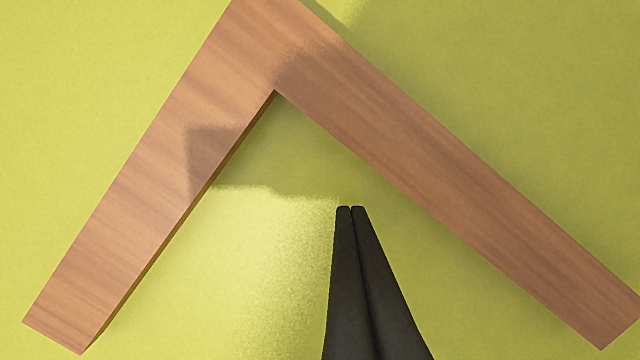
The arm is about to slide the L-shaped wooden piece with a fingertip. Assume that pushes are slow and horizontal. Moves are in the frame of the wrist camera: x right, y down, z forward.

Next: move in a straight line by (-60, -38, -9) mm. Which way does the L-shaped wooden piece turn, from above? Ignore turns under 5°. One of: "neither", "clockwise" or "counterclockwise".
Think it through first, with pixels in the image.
The push goes from (349, 212) to (148, 88).
In the image, it goes mostly left.
The center of mass is at (322, 193).
The push's line passes through the center of mass.
Pushing left, through the center of mass, slides it with almost no turn.
Answer: neither
